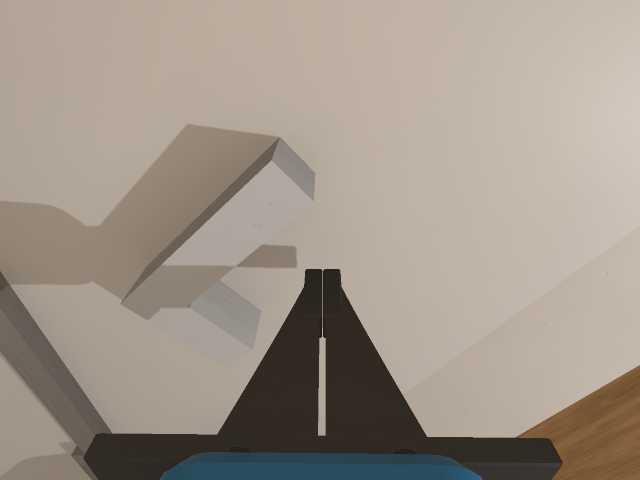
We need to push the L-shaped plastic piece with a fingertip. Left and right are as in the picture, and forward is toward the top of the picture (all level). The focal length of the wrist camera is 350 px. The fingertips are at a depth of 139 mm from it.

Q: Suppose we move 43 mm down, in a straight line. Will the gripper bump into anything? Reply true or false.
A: true

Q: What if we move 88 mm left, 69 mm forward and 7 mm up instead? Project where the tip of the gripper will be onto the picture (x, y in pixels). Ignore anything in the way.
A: [4, 98]

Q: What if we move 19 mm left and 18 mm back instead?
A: [277, 312]
